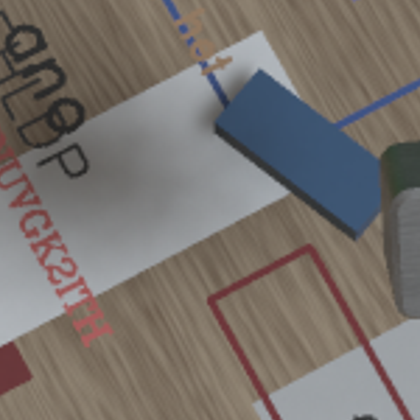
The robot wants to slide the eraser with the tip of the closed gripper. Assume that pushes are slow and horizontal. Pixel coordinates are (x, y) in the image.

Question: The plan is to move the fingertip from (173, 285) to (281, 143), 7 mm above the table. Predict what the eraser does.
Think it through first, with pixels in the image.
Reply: In the image, it goes mostly up.
The center of mass is at (307, 155).
The push's line passes left of the center of mass.
Pushing up, left of the center of mass, turns it clockwise.
Answer: It slides, and turns clockwise by about 20° (seen from above).
